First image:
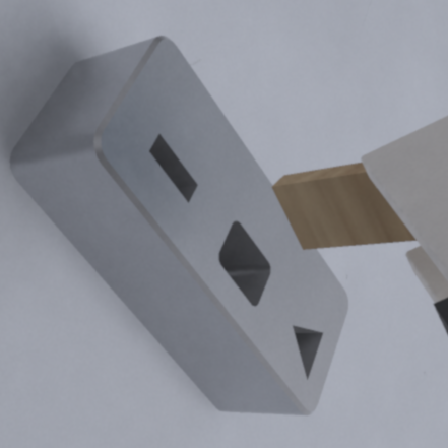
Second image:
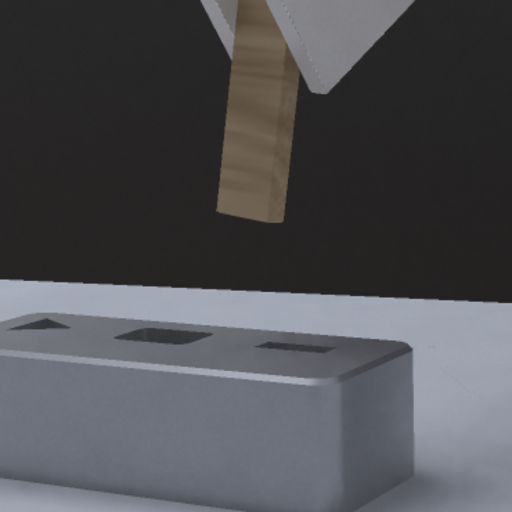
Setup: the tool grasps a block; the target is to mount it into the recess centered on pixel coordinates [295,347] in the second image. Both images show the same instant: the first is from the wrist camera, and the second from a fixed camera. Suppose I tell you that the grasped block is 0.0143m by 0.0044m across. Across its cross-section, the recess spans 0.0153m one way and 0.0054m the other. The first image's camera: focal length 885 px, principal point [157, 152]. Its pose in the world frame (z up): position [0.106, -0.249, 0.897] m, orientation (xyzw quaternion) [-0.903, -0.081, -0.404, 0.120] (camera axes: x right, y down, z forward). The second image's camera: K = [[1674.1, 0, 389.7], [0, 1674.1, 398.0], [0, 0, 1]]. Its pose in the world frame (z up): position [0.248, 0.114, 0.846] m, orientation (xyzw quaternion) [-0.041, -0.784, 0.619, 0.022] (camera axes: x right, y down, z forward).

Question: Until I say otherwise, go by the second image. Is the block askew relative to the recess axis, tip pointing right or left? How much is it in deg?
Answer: 8° left

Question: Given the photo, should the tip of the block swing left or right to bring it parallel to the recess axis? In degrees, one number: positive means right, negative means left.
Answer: 8

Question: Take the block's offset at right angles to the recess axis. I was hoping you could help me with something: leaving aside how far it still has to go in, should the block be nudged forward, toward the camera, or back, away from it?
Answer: forward

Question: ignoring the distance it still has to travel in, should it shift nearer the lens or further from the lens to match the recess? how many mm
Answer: nearer the lens, 10.3 mm

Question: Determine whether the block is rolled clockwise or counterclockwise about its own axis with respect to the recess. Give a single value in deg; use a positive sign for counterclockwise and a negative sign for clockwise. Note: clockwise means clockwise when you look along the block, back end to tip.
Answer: -16

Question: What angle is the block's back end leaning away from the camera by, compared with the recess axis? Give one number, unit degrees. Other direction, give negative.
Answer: 3
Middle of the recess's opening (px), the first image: [174, 168]
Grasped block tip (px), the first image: [291, 212]
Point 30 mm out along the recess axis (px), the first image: [297, 145]
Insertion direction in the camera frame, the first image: [-0.75, 0.15, 0.64]
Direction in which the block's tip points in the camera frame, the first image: [-0.65, 0.14, 0.75]
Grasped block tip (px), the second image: [249, 217]
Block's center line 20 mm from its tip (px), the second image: [260, 113]
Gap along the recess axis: 23.8 mm
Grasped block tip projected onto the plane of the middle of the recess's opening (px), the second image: [253, 338]
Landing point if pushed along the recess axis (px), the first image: [196, 224]

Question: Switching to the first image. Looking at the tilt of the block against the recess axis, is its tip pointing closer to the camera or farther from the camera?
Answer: Farther

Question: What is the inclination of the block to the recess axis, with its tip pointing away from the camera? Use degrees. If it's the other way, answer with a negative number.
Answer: 8
